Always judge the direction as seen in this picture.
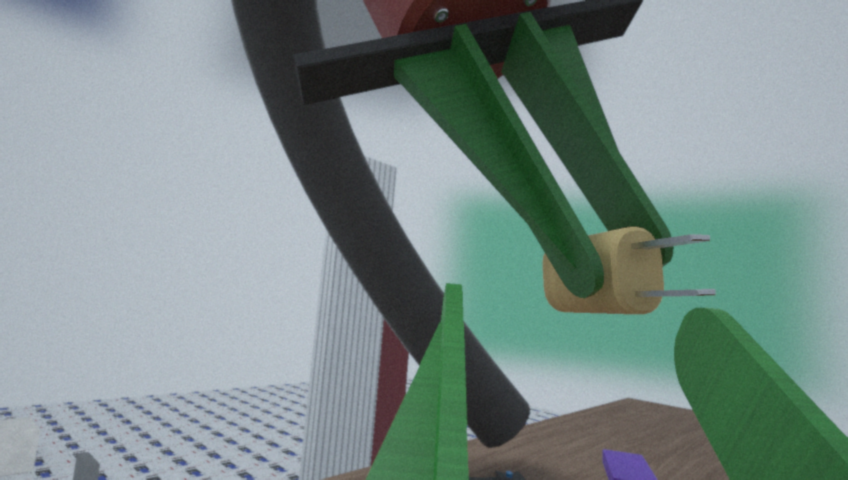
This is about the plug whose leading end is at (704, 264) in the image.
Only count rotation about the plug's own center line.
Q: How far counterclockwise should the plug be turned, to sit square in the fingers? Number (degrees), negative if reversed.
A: 17
